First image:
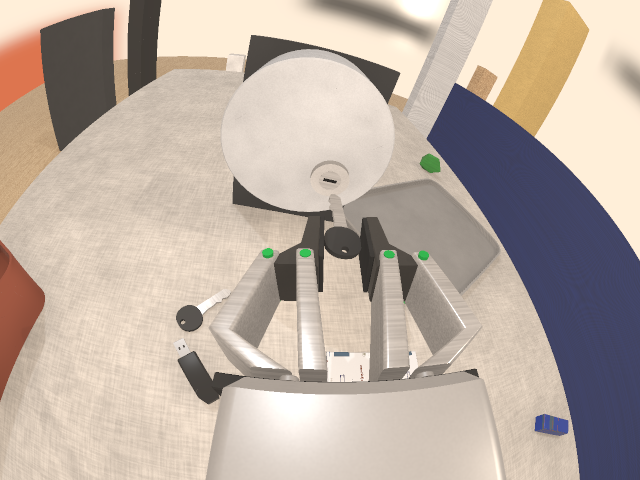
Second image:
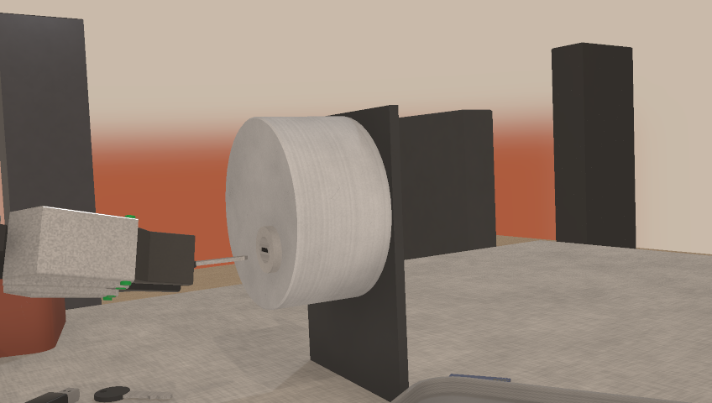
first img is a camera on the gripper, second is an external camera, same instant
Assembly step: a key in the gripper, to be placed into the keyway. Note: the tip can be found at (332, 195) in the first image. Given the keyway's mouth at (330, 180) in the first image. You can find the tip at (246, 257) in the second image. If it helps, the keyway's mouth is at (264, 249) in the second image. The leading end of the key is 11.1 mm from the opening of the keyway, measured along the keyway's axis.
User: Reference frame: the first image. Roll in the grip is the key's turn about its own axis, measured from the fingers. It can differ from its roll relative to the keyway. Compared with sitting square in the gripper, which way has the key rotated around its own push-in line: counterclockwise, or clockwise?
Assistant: It has rotated clockwise, by 12 degrees.

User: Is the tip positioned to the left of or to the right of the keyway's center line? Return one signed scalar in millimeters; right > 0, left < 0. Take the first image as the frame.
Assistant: 1.1

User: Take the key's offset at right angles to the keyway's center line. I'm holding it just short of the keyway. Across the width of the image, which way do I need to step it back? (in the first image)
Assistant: To the left.

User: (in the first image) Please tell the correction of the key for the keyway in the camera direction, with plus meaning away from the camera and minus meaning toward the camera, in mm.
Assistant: -3.2 mm

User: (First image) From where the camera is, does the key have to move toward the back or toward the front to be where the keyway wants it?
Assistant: front

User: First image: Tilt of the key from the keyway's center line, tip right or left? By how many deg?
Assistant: 5° left

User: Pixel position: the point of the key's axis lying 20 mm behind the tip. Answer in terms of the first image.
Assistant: (337, 217)

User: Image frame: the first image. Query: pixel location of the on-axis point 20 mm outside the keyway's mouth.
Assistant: (331, 200)

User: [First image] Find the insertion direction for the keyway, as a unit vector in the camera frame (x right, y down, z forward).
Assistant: [-0.01, -0.74, 0.67]

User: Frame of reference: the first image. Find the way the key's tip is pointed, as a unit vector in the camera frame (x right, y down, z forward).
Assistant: [-0.10, -0.75, 0.66]

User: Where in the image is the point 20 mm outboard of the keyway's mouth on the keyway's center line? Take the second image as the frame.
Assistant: (228, 253)

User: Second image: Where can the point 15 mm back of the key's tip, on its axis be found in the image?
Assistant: (219, 260)

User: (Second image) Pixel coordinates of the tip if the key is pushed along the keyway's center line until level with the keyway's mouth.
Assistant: (266, 255)

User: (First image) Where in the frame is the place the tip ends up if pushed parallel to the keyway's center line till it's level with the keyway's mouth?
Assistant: (331, 184)
